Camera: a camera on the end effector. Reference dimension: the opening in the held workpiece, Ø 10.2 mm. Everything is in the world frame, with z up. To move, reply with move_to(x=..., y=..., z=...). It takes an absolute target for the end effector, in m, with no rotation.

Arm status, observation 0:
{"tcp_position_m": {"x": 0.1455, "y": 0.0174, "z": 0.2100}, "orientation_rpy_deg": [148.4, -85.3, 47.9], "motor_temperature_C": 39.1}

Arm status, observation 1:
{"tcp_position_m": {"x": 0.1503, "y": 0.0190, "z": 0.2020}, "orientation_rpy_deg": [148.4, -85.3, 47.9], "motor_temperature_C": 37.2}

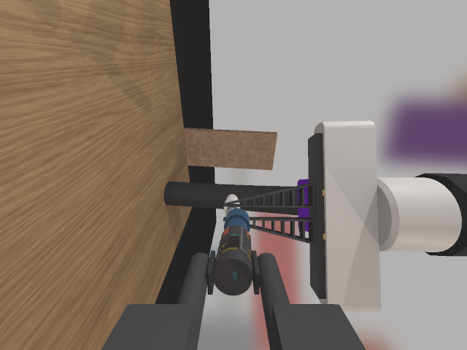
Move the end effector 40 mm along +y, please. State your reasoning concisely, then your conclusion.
Now at {"x": 0.1503, "y": 0.0190, "z": 0.2020}
Move by {"x": 0.0000, "y": 0.0400, "z": 0.0000}
x: 0.1503 + 0.0000 = 0.1503
y: 0.0190 + 0.0400 = 0.0590
z: 0.2020 + 0.0000 = 0.2020
Answer: move_to(x=0.1503, y=0.0590, z=0.2020)
